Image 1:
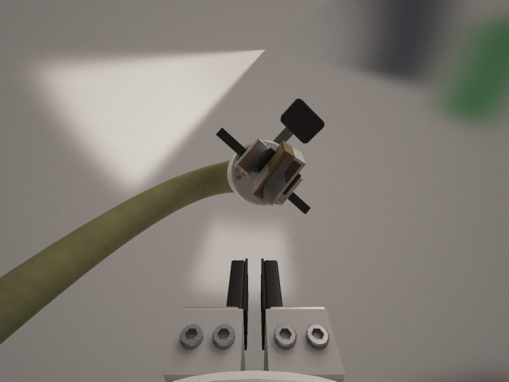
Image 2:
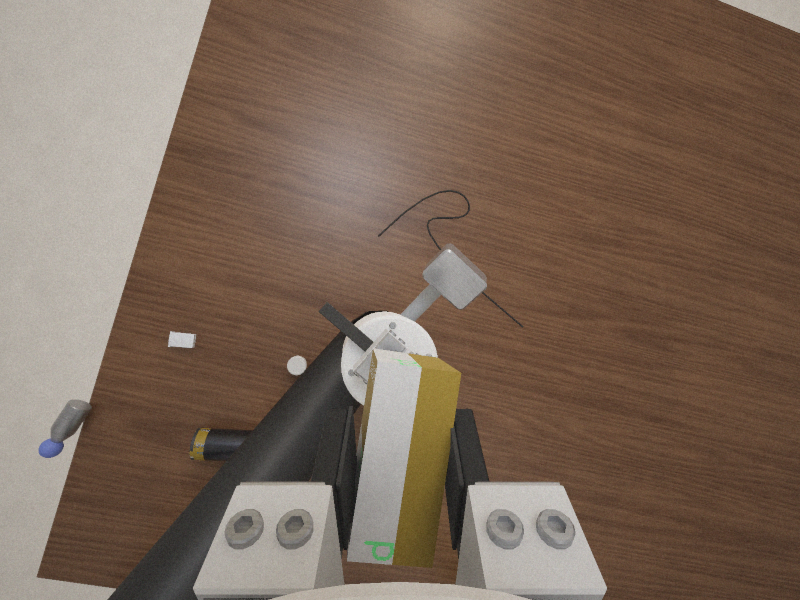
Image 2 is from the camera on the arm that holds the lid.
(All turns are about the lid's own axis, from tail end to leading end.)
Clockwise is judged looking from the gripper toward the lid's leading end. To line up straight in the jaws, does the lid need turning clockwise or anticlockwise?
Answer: anticlockwise
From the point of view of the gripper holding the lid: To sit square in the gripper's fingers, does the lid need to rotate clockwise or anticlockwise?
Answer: anticlockwise
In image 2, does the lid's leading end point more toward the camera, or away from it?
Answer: away
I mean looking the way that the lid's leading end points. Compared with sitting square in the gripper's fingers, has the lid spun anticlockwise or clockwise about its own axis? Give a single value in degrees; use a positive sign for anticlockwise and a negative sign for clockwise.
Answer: -9
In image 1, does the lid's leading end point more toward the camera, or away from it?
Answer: toward
